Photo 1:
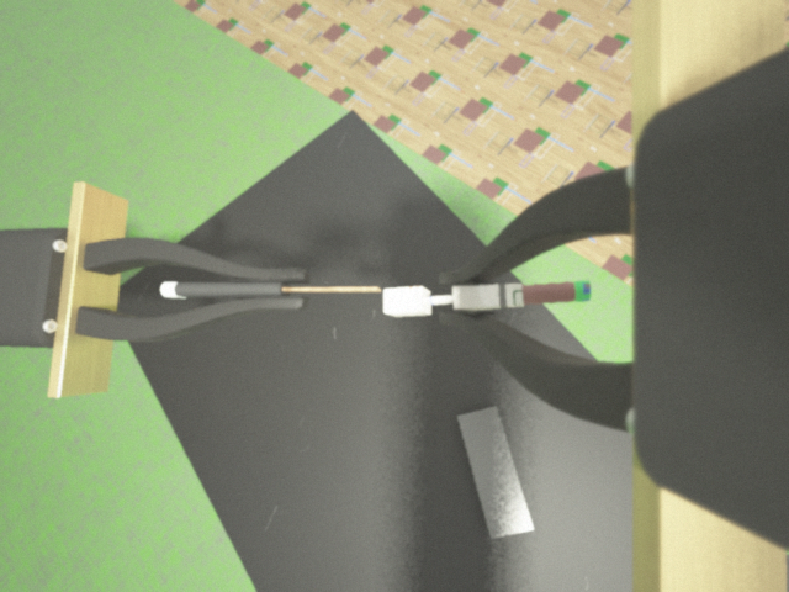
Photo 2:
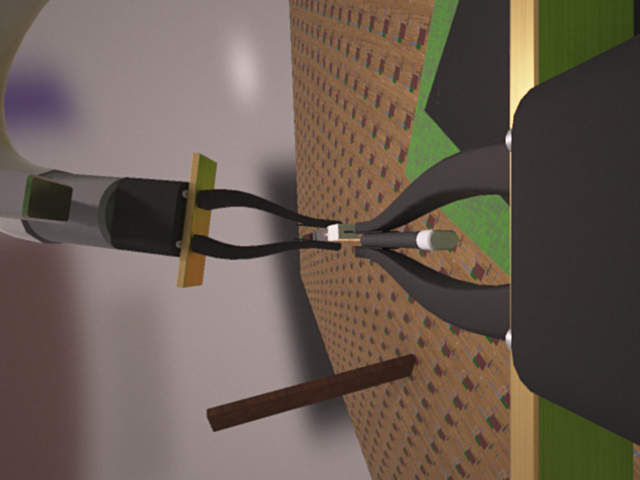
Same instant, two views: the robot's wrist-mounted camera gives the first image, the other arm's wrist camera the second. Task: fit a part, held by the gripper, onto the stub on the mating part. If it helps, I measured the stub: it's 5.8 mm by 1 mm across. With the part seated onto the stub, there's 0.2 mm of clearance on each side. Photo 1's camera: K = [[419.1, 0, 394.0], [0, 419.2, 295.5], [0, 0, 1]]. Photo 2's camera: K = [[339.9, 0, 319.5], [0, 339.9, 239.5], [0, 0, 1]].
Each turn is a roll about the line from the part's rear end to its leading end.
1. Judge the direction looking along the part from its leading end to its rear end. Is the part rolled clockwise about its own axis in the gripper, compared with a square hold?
no

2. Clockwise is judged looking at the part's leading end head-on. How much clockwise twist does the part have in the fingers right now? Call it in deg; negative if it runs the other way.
-8
